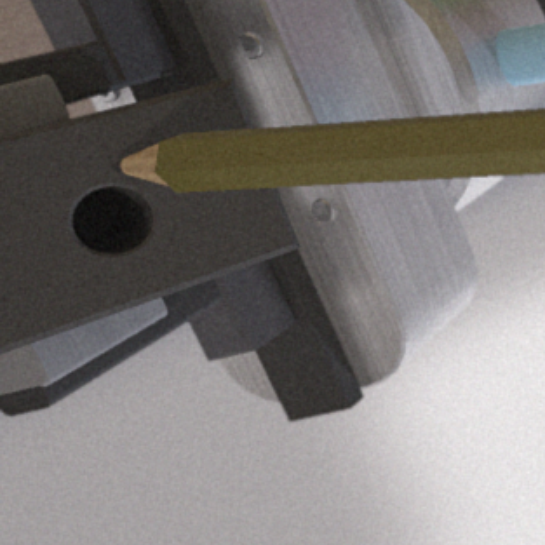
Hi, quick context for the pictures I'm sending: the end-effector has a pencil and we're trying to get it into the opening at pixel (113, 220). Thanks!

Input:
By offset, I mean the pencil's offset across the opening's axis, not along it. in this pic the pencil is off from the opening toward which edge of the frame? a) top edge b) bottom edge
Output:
a

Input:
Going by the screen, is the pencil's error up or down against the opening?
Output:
The error is up on the screen.

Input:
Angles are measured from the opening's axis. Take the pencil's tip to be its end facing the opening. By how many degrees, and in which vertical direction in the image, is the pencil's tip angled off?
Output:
2° down

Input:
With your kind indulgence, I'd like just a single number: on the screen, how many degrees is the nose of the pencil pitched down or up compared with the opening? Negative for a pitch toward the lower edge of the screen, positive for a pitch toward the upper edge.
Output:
-2°

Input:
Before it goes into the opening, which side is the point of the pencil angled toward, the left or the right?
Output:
It's angled toward the left.

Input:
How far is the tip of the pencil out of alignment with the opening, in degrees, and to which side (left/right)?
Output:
33 degrees, left
